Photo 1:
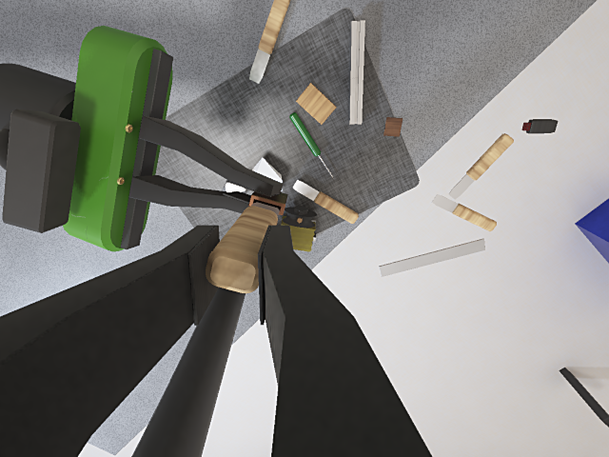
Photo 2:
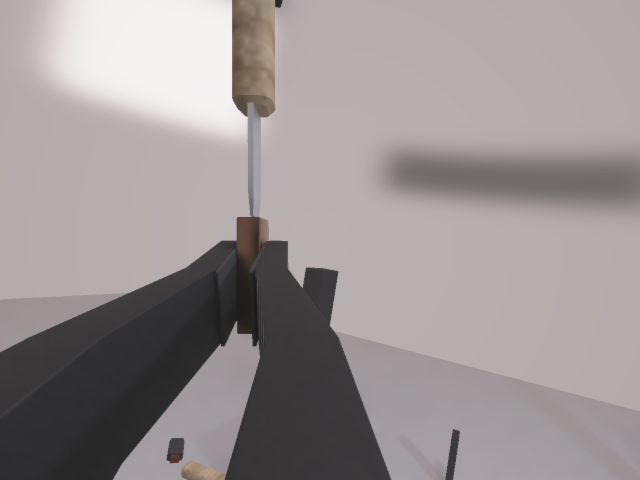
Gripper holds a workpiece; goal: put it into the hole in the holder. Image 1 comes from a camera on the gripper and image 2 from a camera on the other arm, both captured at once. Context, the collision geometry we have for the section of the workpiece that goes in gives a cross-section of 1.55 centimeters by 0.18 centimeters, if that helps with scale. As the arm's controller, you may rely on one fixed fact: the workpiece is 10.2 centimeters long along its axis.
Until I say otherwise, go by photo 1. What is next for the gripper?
It's lined up and straight, so push it straight in.
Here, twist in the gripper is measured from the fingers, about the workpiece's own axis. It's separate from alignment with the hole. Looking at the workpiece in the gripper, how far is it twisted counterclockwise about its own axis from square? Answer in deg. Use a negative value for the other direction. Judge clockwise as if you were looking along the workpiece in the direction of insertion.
-16
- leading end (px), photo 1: (267, 205)
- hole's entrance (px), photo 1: (267, 205)
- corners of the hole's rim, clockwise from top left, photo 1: (253, 198), (281, 206), (280, 211), (252, 203)
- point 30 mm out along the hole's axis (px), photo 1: (261, 216)
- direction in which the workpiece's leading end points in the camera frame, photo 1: [-0.01, -0.26, 0.97]
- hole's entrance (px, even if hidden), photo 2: (253, 218)
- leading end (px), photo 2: (254, 217)
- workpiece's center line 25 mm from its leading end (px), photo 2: (254, 141)
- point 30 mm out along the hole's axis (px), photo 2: (253, 127)
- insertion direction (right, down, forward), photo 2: [0.00, 1.00, 0.01]
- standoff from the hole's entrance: 1 mm
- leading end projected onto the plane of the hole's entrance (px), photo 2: (254, 218)
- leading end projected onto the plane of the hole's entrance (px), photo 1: (267, 205)
